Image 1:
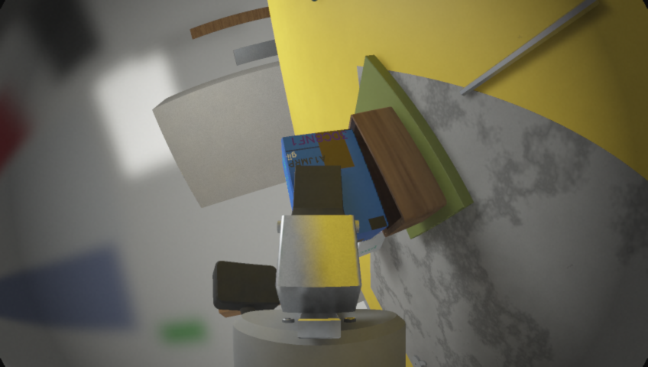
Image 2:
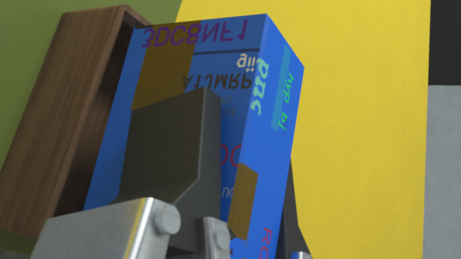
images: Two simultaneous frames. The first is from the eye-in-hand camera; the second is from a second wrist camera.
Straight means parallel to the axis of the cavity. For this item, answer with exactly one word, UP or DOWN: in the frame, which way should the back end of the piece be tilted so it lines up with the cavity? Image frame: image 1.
DOWN
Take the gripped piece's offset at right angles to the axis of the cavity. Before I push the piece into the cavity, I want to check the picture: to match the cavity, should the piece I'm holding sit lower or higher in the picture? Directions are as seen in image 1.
higher
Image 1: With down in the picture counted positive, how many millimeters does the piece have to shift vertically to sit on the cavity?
-2.7 mm
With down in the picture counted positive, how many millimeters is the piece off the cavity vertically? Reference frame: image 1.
2.7 mm
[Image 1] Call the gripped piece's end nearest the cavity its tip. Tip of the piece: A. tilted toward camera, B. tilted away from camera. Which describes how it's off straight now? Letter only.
B
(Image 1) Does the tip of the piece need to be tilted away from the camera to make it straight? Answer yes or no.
no
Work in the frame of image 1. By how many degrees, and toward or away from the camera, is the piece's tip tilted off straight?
4.1 degrees, away from the camera.
